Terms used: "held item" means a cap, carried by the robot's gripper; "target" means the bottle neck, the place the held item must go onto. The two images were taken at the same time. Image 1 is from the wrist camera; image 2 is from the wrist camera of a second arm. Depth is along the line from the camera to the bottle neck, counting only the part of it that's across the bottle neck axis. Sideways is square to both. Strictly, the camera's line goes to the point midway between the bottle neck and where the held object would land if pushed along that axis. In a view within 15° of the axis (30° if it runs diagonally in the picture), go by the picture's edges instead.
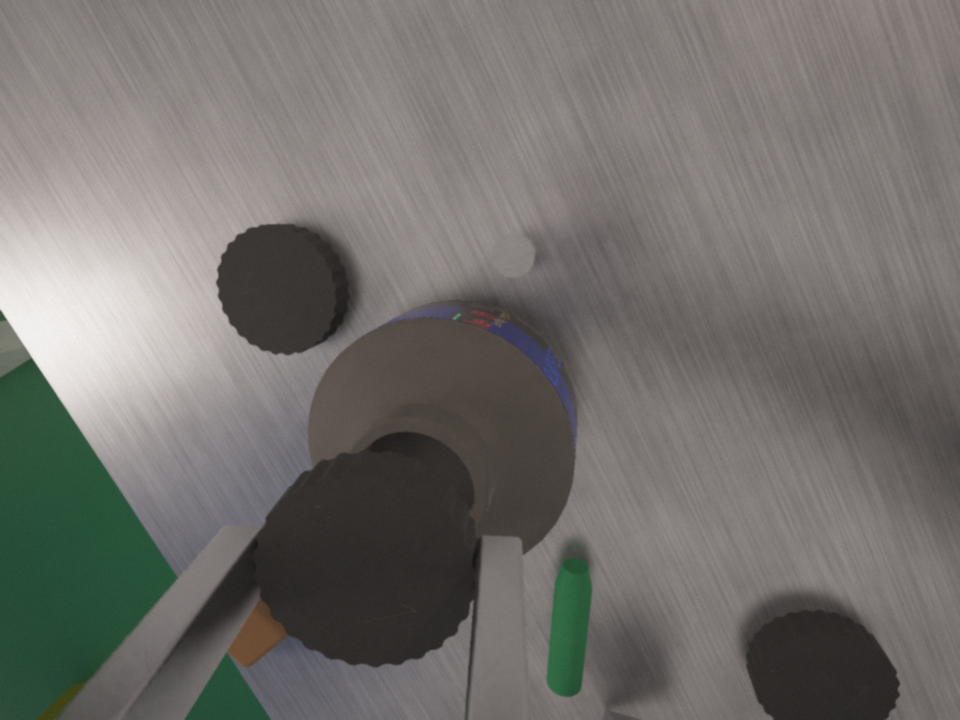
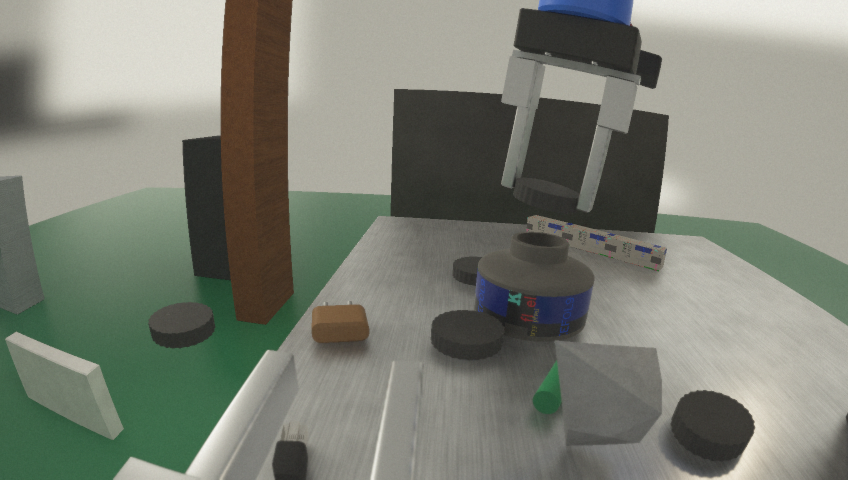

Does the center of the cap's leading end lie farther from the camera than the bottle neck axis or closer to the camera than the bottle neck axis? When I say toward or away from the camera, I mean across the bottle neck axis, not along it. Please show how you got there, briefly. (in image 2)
Image 2: leading end at (545, 202), bottle neck at (540, 239)
Image 1: leading end at (376, 544), bottle neck at (412, 490)
Let g be the gap along the axis, d the offset away from image 2's camera, and s the offset to the right in image 2
s ≈ 0.3 mm
In image 2 it looks 28.8 mm out along the axis: 0.96 g + 0.26 d = 28.8
In image 1 it looks 15.8 mm out along the axis: 0.56 g - 0.59 d - 0.58 s = 15.8
Solving: g = 29.7 mm, d = 1.1 mm
So: Farther

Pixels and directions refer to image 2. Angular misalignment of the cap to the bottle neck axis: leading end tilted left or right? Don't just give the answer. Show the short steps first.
Leading end at (545, 202)
10 mm back along its center line: (548, 189)
If it were straight, that would be at (546, 189)
The difference has a component of 1.9 px right
At about 1.3 px/mm, that's 1.9 / 1.3 = 1.5 mm
Its back end leans asin(1.5 / 10) = 9° that way, so its leading end points left
So: Left

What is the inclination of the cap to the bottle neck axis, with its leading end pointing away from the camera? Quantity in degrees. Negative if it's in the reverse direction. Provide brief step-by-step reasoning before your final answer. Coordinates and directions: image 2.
If it were straight, the cap would be seen about 80° from end-on
It's seen about 78° from end-on
Its back end leans 80 - 78 = 2° closer to the camera, so its leading end points farther from the camera
So: 2

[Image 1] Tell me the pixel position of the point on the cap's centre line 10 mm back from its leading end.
(366, 570)

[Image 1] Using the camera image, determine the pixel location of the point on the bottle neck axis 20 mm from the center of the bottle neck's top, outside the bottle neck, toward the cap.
(389, 527)

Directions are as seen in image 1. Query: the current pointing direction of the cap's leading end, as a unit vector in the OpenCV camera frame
[0.04, -0.27, 0.96]

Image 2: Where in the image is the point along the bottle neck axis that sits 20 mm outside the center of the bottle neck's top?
(543, 214)

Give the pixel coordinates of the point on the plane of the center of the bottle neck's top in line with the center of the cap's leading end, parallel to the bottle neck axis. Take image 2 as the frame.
(541, 239)

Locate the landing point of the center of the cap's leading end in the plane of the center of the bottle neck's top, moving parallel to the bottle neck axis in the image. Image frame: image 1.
(412, 486)
